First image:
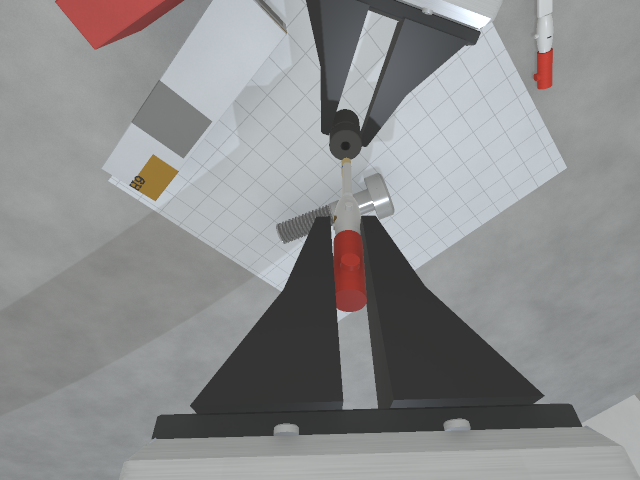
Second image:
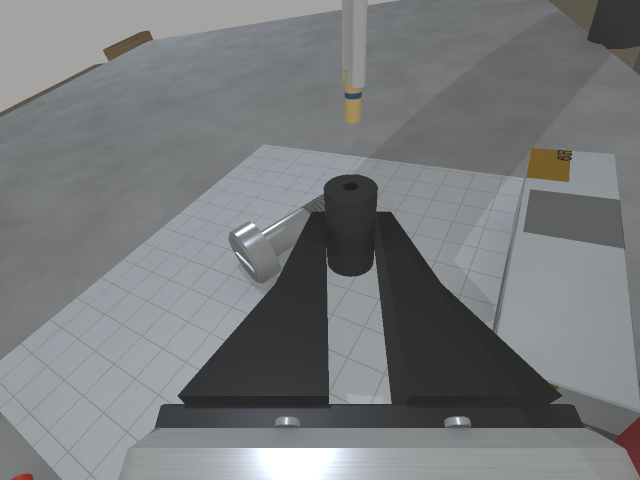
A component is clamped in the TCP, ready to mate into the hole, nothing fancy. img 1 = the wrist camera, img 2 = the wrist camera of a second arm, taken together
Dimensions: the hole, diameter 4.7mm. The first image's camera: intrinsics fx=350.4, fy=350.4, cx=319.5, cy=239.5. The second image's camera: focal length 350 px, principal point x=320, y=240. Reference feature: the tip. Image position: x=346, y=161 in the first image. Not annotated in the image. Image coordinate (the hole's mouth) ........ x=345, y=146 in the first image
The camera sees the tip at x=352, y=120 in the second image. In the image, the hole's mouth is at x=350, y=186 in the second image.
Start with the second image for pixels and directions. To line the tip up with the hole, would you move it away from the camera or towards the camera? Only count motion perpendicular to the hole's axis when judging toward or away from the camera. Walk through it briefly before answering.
The second image: tip at x=352, y=120, hole at x=350, y=186
The first image: tip at x=346, y=161, hole at x=345, y=146
Let g be the gap along the axis, d the offset away from the second image's camera, and s the offset to the right in the second image
s ≈ 0.6 mm
In the second image it looks 17.8 mm out along the axis: 0.87 g + 0.5 d = 17.8
In the first image it looks 7.2 mm out along the axis: 0.41 g + 0.83 d - 0.38 s = 7.2
Solving: g = 21.4 mm, d = -1.6 mm
So: away
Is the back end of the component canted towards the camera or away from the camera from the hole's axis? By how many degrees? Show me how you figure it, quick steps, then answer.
If it were straight, the component would be seen about 70° from end-on
It's seen about 71° from end-on
Its back end leans 71 - 70 = 1° away from the camera, so its tip points towards the camera
So: away, 1 degree
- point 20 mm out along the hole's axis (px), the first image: x=346, y=163
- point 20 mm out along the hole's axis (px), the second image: x=350, y=123
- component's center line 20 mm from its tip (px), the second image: x=353, y=37
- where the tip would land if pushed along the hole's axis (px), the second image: x=352, y=188
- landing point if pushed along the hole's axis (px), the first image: x=345, y=142
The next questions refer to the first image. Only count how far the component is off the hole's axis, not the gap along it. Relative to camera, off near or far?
Near
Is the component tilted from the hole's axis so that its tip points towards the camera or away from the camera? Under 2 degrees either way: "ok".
ok
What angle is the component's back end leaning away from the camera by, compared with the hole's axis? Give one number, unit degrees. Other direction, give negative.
0
